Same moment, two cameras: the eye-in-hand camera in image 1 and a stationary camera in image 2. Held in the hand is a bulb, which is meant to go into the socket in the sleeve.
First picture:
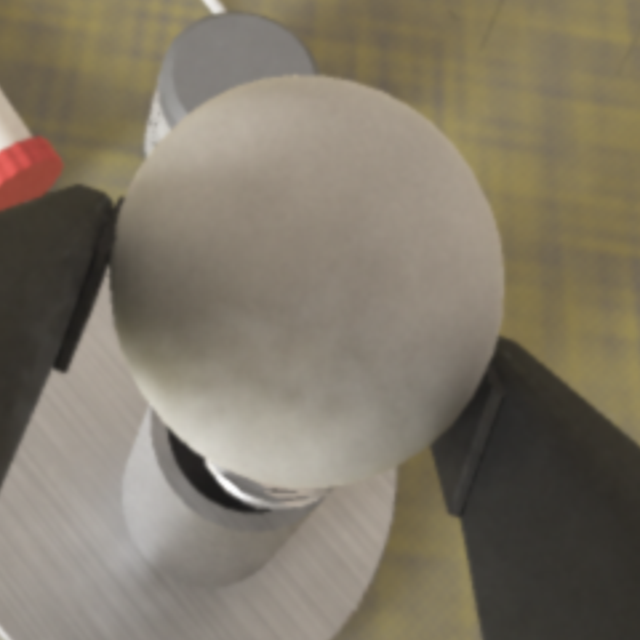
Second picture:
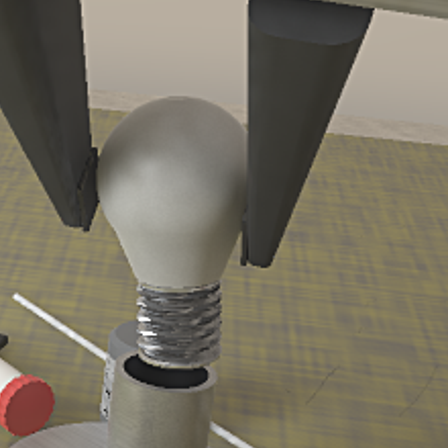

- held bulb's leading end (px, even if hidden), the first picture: (278, 424)
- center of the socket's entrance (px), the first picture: (249, 422)
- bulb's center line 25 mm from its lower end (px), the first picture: (288, 364)
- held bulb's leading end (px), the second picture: (179, 355)
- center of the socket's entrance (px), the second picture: (165, 370)
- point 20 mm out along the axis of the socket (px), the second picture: (173, 310)
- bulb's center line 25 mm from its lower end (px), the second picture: (178, 277)
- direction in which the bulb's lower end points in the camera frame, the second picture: [0.06, 0.95, 0.32]
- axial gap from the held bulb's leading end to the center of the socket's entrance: 6.2 mm
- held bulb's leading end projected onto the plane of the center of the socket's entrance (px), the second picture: (177, 373)
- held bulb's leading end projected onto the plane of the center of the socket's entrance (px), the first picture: (271, 435)
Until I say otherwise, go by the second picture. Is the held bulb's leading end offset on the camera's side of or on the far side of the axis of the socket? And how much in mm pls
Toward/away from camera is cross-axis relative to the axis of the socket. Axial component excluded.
1.4 mm to the camera's side
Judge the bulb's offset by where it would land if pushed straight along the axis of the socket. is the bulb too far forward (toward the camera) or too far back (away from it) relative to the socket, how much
too far forward, 1.4 mm
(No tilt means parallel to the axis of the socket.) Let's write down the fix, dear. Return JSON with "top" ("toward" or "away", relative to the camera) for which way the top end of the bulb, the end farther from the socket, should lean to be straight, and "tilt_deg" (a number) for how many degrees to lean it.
{"top": "toward", "tilt_deg": 2}
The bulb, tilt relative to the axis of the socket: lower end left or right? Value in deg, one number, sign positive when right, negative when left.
+8
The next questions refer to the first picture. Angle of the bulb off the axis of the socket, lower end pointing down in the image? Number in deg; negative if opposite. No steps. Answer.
+3
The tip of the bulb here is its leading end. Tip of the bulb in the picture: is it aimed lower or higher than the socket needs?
lower
